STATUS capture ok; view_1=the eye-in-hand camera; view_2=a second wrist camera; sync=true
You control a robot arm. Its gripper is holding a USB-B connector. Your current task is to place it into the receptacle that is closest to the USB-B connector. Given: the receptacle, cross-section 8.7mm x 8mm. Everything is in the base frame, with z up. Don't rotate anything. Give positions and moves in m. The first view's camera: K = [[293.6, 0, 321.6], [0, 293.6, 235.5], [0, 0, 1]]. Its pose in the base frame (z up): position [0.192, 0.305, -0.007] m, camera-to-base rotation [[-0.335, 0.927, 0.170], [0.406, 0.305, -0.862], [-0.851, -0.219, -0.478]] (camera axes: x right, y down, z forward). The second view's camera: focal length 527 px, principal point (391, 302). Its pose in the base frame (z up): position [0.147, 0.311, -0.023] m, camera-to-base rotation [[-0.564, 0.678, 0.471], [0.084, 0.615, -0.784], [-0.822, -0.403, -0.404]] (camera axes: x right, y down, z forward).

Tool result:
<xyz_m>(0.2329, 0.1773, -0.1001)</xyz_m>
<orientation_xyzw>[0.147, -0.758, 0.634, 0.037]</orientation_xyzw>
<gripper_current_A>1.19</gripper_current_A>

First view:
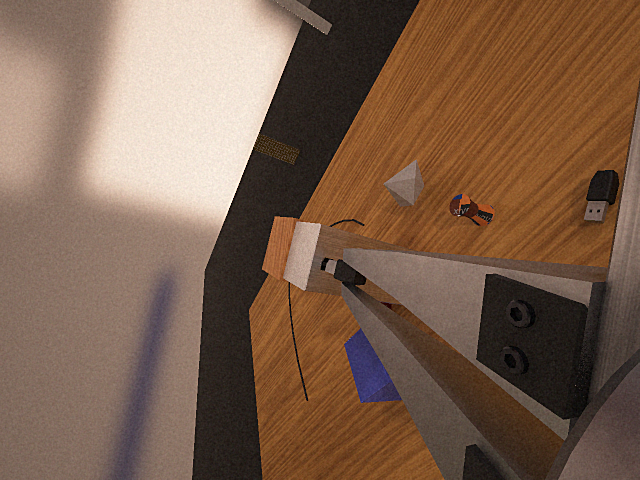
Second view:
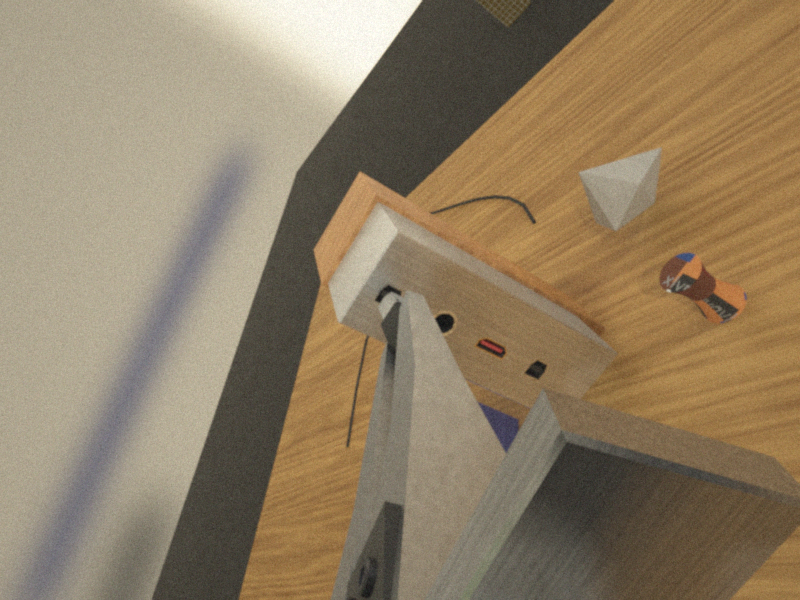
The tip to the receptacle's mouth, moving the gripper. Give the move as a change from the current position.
(0.0011, -0.0049, 0.0000)
